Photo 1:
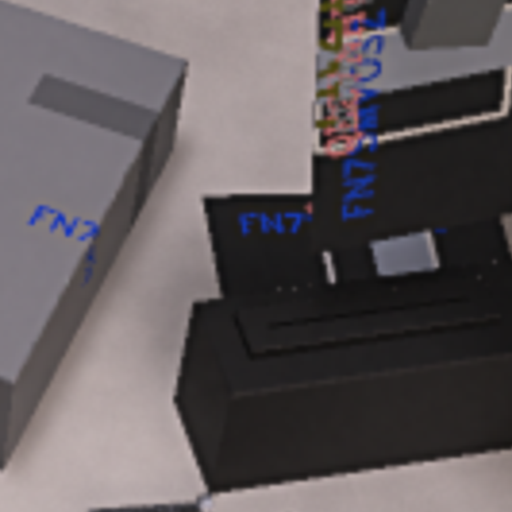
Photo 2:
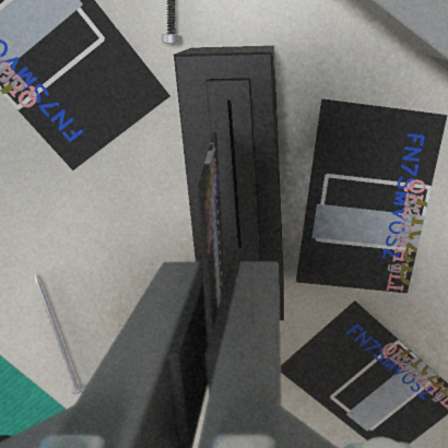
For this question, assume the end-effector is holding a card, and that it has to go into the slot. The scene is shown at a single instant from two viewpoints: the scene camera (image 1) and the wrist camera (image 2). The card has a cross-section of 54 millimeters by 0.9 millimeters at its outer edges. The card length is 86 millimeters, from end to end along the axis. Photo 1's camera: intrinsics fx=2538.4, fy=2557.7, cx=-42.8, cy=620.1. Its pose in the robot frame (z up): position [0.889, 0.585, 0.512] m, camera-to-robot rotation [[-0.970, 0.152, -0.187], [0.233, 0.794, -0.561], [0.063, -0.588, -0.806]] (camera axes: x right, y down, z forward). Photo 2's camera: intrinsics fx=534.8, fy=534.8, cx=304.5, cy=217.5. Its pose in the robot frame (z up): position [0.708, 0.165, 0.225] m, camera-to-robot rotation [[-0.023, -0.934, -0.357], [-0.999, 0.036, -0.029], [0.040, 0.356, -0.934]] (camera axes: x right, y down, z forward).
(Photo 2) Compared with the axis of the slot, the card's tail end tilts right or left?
right
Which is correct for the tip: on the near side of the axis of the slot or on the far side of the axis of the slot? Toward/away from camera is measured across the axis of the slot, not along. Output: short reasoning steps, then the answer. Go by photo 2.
Photo 2: tip at [220, 221], slot at [234, 177]
Photo 1: tip at [414, 233], slot at [369, 312]
Let g be the gap along the axis, d the offset away from photo 2's camera, and s the offset to the right in photo 2
s ≈ -0.6 mm
In photo 2 it looks 14.0 mm out along the axis: 0.3 g + 0.95 d + 0.01 s = 14.0
In photo 1 it looks 21.2 mm out along the axis: 0.7 g + 0.13 d + 0.7 s = 21.2
Solving: g = 29.9 mm, d = 5.3 mm
So: far side
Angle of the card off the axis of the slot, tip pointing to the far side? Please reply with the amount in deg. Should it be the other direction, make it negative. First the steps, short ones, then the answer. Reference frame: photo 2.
If it were straight, the card would be seen about 22° from end-on
It's seen about 14° from end-on
Its tail end leans 22 - 14 = 8° to the near side, so its tip points to the far side
So: 8
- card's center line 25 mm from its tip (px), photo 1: [421, 153]
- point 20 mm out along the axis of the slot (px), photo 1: [384, 256]
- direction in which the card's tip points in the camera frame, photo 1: [0.07, 0.64, 0.76]
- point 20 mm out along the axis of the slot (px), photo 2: [229, 195]
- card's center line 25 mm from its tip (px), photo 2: [218, 245]
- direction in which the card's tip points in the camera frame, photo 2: [-0.14, -0.24, 0.96]
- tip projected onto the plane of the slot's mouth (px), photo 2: [229, 191]
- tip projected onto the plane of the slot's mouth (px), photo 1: [390, 316]
